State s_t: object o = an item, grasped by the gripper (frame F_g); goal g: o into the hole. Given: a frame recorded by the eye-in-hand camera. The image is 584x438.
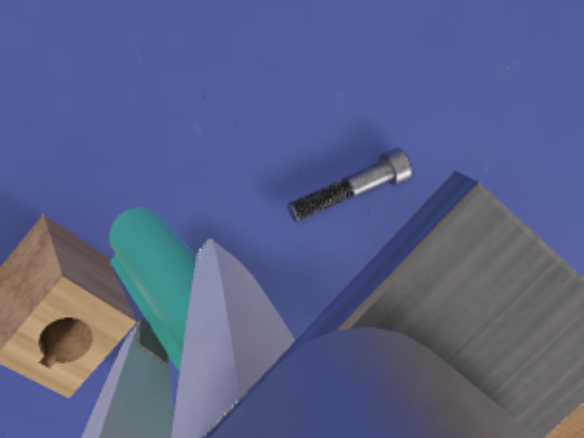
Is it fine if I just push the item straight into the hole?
Not yet. Tilt the item's rear end 3 degrees left and 4 degrees to the far side, pivoting on its leading end. Roll it 3 degrees clockwise, as seen from its rear end. Move the item 30.6 mm left and 27.8 mm to the far side. Then guide it straight in.
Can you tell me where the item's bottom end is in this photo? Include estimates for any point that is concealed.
[136, 233]
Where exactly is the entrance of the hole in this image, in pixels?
[65, 340]
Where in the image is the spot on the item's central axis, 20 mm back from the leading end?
[157, 260]
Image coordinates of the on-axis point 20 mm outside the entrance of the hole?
[76, 379]
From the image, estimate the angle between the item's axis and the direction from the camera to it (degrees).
26
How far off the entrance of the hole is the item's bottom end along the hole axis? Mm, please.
3.5 mm
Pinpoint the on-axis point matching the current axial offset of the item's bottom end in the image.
[67, 347]
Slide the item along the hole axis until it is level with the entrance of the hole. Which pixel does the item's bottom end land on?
[133, 228]
